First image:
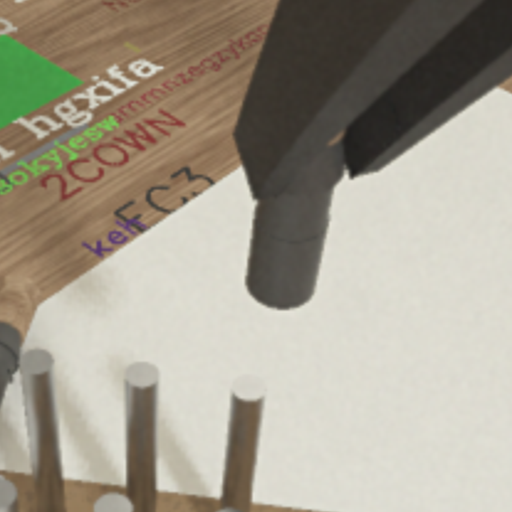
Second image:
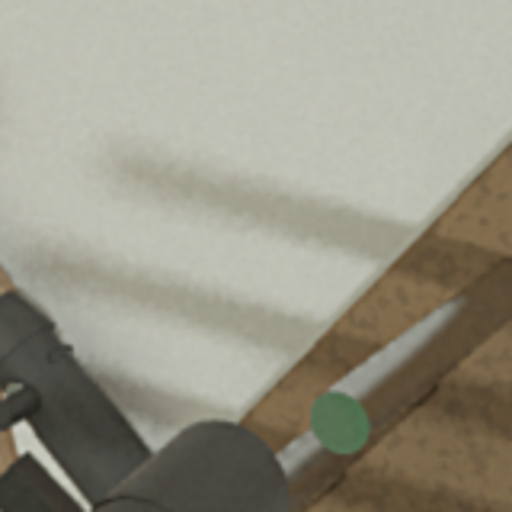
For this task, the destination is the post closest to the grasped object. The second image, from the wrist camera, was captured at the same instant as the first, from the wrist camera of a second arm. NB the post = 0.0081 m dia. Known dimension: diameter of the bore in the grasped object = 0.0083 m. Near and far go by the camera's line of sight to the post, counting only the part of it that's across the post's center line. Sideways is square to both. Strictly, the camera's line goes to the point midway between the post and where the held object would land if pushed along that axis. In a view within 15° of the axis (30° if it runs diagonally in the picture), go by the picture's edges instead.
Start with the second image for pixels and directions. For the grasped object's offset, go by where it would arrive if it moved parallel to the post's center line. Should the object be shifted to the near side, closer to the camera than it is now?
No

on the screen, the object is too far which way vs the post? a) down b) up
b

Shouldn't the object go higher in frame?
No

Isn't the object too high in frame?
Yes
